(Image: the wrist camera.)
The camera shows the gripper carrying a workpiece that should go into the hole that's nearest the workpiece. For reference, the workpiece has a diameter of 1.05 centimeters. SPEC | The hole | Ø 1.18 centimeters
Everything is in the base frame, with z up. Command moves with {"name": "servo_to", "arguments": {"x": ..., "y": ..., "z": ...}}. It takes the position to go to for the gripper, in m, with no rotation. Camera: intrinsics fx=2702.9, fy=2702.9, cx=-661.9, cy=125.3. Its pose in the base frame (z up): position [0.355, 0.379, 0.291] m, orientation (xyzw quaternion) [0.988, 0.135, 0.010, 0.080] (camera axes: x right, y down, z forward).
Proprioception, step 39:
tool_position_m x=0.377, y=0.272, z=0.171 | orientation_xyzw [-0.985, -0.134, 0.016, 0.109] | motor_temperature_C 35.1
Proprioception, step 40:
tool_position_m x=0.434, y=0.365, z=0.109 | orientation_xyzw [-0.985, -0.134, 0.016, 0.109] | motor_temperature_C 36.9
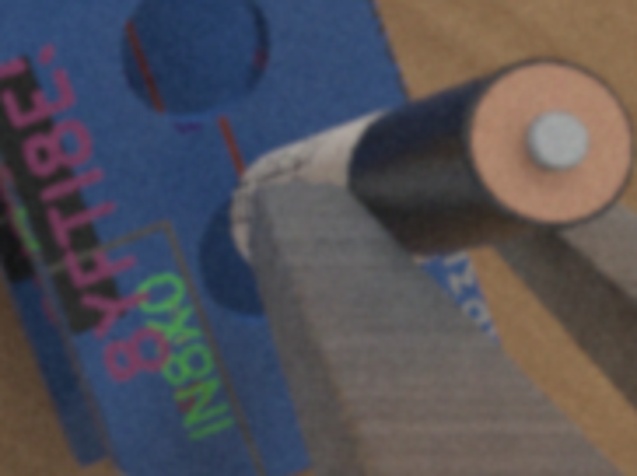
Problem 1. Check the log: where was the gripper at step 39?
x=0.377, y=0.272, z=0.171

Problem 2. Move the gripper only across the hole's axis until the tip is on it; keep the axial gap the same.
{"name": "servo_to", "arguments": {"x": 0.437, "y": 0.361, "z": 0.109}}
